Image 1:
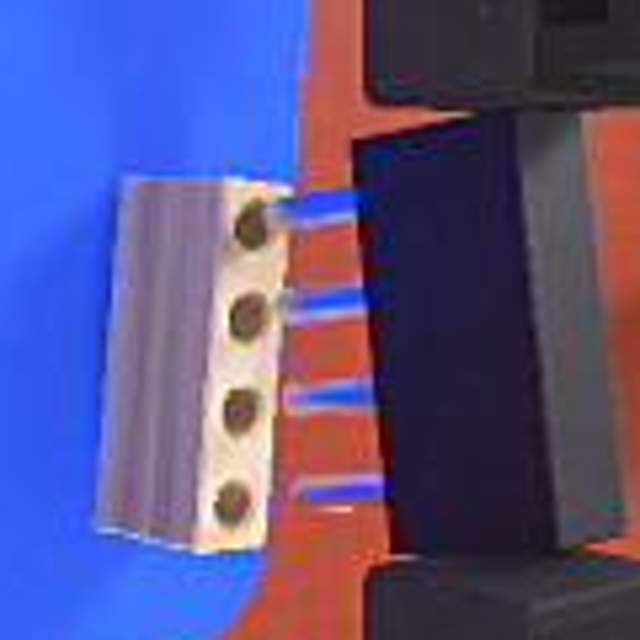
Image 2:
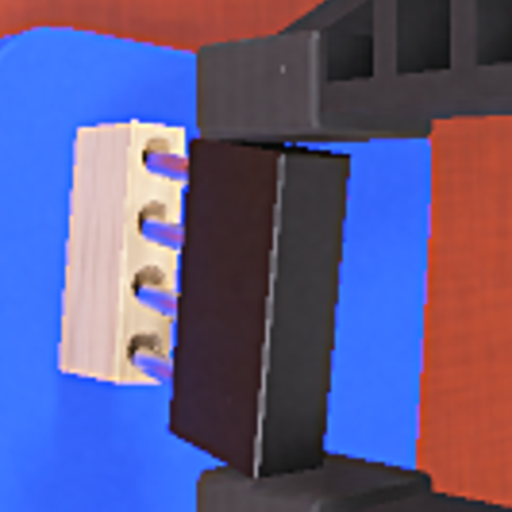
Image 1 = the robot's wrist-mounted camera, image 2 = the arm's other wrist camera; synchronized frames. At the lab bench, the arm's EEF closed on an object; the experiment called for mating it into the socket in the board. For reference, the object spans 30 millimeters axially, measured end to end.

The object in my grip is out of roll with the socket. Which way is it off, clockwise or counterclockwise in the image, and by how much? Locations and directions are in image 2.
Counterclockwise, by 5°.
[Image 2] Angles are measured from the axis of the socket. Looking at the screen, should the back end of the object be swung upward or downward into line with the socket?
upward
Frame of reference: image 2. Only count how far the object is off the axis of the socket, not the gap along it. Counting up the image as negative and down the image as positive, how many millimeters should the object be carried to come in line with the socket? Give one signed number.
-1.2 mm
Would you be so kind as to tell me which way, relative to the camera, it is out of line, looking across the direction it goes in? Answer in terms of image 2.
Toward the camera
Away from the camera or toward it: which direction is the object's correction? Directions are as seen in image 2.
Away from the camera.
